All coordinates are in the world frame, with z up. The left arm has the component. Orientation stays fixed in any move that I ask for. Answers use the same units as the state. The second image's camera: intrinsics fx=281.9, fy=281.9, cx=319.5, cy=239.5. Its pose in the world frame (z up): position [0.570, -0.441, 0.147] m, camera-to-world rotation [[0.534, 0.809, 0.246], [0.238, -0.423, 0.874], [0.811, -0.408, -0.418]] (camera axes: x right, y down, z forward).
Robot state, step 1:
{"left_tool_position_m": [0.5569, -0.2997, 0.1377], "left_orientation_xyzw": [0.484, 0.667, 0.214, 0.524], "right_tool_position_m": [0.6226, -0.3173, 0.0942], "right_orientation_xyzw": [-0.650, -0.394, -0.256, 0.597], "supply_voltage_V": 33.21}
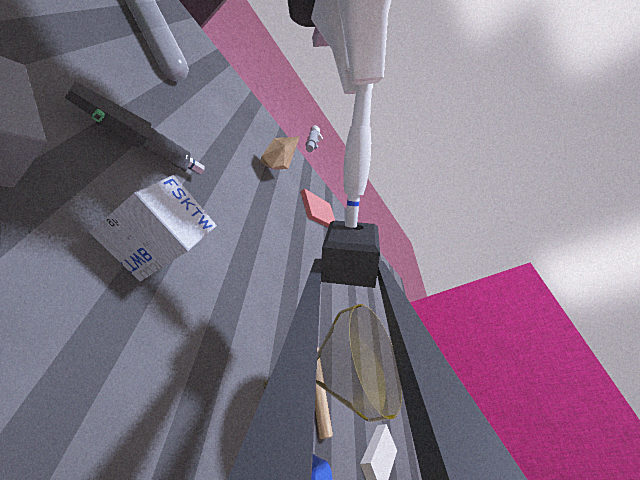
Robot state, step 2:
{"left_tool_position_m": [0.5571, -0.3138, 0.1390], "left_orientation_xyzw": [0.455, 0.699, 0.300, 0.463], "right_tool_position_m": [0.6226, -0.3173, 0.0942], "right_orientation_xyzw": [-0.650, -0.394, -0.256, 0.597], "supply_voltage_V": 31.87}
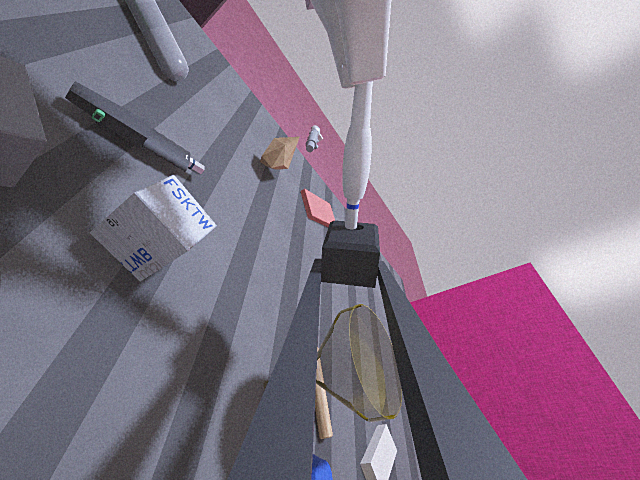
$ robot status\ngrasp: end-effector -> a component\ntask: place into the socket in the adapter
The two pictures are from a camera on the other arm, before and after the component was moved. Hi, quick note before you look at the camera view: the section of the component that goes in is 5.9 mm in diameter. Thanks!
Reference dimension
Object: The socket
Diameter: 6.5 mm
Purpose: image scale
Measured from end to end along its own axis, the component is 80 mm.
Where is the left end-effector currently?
[0.5571, -0.3138, 0.1390]
